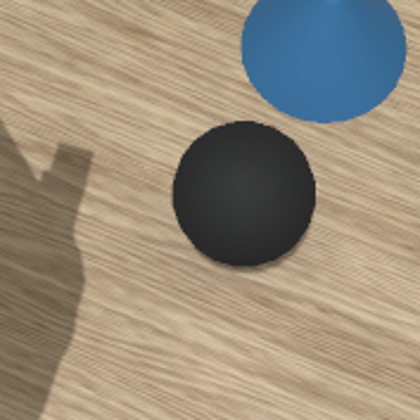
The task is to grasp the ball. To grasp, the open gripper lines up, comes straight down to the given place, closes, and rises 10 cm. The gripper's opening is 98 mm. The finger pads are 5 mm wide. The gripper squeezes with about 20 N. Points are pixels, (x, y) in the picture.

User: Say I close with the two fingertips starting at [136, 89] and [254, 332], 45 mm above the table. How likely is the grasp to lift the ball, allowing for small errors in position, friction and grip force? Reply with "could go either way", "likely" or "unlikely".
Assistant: unlikely
